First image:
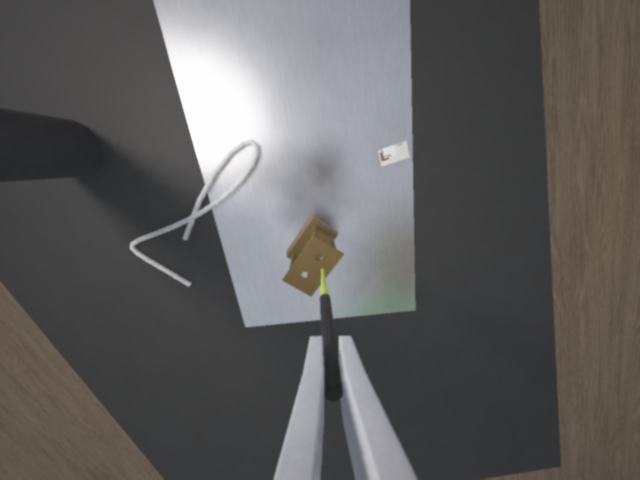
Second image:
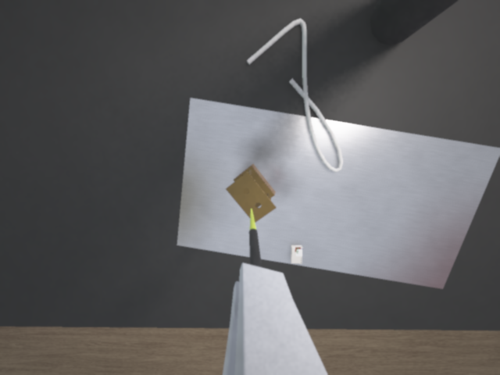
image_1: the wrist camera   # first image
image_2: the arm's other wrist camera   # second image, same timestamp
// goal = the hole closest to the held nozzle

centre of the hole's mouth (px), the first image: (318, 257)
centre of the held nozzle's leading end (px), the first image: (322, 268)
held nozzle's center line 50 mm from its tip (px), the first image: (324, 296)
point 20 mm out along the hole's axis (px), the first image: (319, 267)
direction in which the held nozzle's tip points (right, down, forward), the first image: [-0.01, -0.26, 0.97]
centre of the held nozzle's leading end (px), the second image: (251, 209)
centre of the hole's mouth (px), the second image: (258, 205)
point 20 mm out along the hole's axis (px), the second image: (257, 211)
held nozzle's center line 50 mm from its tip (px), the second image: (253, 230)
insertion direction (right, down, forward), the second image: [0.10, -0.24, 0.97]
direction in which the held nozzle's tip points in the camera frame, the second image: [-0.01, -0.26, 0.97]
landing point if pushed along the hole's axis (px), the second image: (252, 206)
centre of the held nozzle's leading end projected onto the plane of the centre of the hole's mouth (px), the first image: (321, 263)
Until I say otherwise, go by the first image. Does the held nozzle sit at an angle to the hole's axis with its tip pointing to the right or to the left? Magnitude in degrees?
0°
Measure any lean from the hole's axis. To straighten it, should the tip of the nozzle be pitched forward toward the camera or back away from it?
The tip should be pitched forward toward the camera.
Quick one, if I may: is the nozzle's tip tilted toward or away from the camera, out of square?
Away
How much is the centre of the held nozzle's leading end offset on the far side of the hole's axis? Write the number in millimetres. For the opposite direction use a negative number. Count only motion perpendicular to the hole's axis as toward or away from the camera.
6.5
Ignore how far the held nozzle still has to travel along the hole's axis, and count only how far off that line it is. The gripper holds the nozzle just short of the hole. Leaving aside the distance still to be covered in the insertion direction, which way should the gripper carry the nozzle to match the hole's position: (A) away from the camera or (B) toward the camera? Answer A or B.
B
